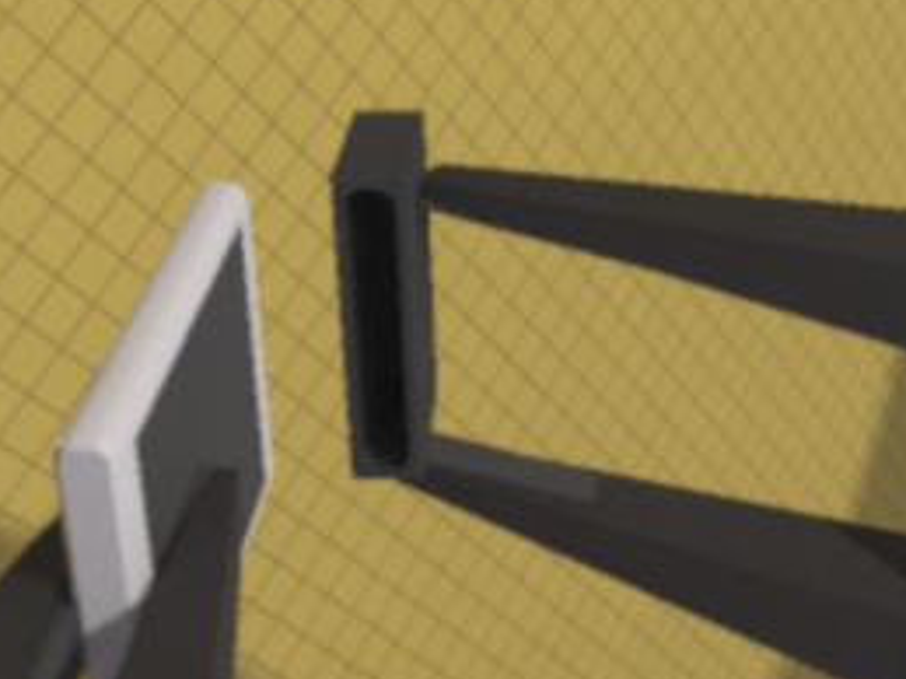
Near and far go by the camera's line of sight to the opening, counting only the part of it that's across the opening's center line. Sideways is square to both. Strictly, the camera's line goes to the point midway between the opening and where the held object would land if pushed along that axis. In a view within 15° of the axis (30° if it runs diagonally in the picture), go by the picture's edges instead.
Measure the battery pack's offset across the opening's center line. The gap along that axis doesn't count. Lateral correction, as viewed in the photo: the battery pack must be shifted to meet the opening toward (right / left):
Right
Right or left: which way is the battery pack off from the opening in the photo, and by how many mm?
Left, 17 mm
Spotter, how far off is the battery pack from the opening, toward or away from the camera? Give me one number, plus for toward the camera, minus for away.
+2 mm
